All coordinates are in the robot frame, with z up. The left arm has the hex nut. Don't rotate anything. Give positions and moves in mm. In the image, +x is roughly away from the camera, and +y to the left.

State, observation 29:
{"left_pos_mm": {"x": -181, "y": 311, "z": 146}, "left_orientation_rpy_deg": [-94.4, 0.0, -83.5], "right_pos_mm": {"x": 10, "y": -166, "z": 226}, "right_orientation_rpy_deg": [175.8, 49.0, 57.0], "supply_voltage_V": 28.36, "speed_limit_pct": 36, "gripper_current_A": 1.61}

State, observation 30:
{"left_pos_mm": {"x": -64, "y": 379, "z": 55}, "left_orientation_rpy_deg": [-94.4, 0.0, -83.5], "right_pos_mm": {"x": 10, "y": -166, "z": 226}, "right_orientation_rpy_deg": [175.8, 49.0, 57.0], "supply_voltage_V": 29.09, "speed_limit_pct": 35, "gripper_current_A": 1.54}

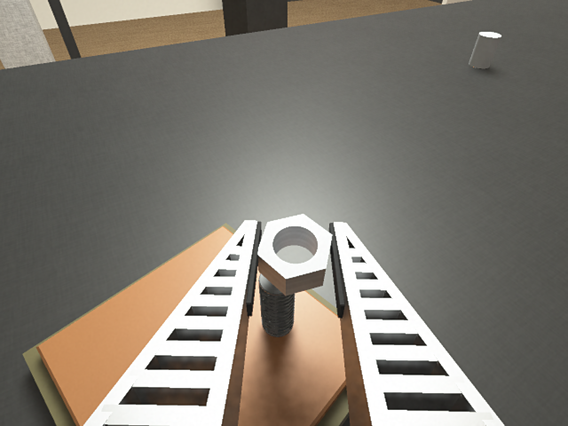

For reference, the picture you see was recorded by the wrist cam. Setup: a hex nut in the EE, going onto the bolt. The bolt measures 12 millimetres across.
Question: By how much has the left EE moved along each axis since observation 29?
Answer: {"x": 117, "y": 68, "z": -91}
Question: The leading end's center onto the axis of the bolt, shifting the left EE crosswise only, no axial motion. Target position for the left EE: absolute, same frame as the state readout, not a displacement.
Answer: {"x": -65, "y": 384, "z": 55}
